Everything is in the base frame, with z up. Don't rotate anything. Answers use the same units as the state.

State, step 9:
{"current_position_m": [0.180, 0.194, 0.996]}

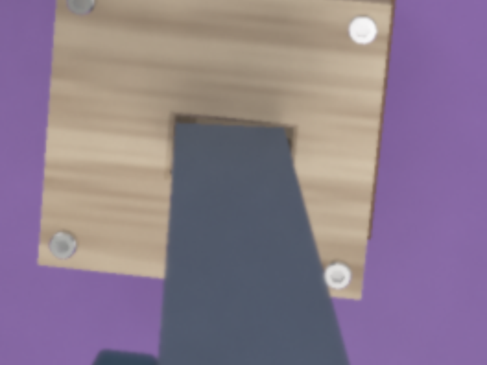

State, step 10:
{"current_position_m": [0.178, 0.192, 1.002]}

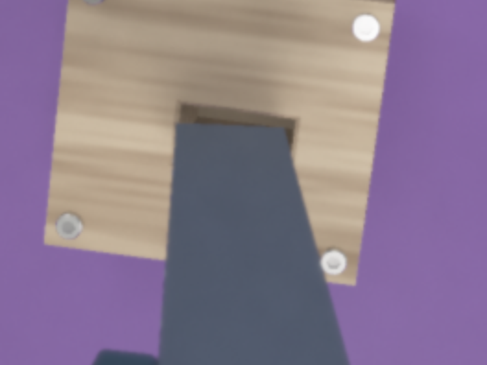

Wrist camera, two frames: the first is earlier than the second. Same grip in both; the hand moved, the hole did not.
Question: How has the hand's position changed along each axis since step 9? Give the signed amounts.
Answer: [-0.002, -0.002, 0.006]
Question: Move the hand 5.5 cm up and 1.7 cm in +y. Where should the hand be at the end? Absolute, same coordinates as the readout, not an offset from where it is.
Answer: [0.178, 0.209, 1.057]
